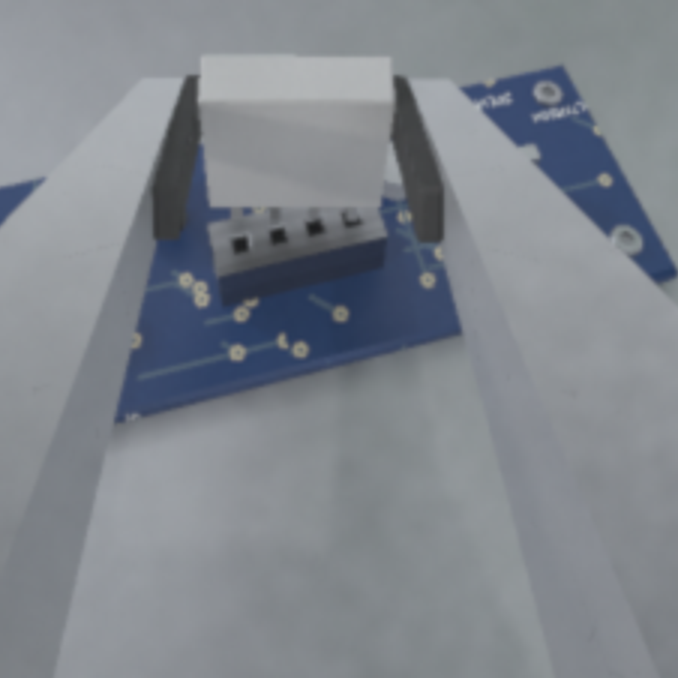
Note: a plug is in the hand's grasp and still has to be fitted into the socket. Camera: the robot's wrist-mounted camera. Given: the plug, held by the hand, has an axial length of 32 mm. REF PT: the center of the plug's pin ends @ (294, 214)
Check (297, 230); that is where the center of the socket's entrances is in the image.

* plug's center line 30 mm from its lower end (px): (296, 90)
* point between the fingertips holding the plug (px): (295, 95)
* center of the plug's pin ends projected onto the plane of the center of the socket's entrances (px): (294, 218)
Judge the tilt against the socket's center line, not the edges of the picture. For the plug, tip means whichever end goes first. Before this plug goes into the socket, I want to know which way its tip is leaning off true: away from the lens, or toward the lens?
Away from the lens
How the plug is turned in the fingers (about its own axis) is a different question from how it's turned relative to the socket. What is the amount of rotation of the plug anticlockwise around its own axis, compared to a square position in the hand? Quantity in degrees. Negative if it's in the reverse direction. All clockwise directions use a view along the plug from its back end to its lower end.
0
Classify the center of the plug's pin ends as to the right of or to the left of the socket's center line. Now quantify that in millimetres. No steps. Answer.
left, 0.3 mm
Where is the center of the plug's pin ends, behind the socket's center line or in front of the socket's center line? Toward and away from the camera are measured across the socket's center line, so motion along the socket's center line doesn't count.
behind
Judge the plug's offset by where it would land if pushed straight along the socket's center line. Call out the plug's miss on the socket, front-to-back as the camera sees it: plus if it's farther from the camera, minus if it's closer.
+1.7 mm
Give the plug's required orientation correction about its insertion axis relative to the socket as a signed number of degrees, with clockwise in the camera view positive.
-14°
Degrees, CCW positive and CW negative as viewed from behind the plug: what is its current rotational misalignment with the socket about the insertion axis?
-14°
